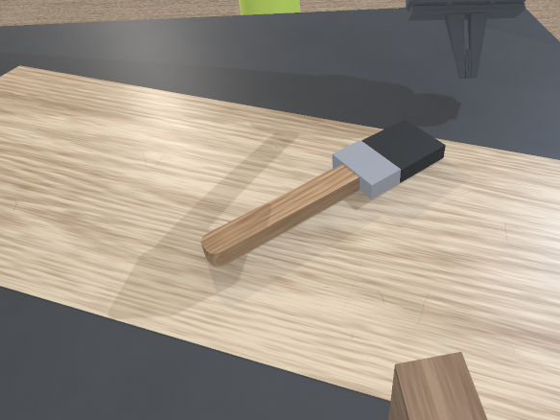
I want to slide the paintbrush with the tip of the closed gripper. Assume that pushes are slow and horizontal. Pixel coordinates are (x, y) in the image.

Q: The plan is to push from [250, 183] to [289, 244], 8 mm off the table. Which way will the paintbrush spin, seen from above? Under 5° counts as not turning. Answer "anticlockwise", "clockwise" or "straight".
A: anticlockwise
